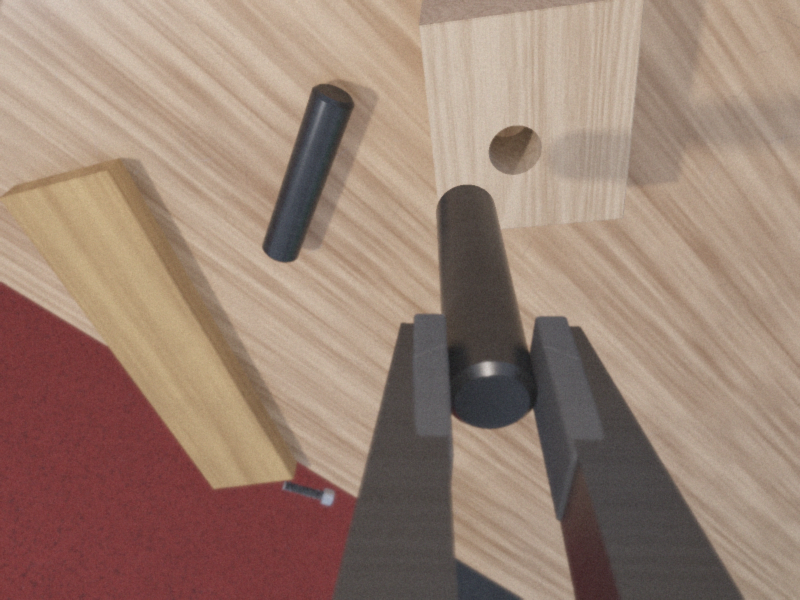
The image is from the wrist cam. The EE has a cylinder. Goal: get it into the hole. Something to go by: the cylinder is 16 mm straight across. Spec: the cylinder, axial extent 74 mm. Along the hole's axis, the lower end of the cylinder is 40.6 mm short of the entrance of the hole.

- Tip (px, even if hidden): (465,209)
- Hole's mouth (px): (515,150)
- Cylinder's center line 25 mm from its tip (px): (471,256)
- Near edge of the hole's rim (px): (512,125)
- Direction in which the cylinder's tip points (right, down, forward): [0.03, -0.58, 0.82]
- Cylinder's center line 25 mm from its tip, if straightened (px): (468,260)
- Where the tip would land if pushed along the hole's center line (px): (461,148)
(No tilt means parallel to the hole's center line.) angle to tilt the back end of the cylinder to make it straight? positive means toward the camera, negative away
-2°
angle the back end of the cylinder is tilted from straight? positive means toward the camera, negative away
+2°
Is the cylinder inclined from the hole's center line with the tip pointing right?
No
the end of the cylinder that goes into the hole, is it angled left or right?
left
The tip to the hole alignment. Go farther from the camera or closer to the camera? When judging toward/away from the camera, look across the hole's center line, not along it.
Farther
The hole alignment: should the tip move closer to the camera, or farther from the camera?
Farther
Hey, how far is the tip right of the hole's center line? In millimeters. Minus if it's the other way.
-17
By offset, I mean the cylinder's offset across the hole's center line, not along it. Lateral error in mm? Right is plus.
-17 mm
